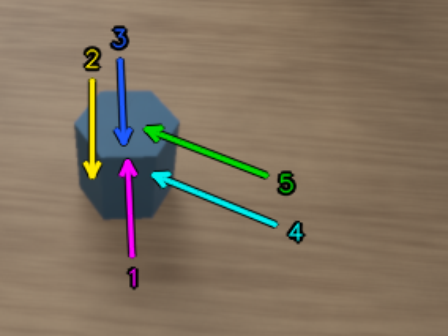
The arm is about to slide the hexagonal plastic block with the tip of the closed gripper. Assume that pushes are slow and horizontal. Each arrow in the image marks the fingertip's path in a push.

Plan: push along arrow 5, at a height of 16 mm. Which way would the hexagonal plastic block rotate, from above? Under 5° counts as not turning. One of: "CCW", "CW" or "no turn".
CCW

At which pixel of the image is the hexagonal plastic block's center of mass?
(126, 156)

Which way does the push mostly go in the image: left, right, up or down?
left

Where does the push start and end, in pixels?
From (265, 175) to (147, 129)
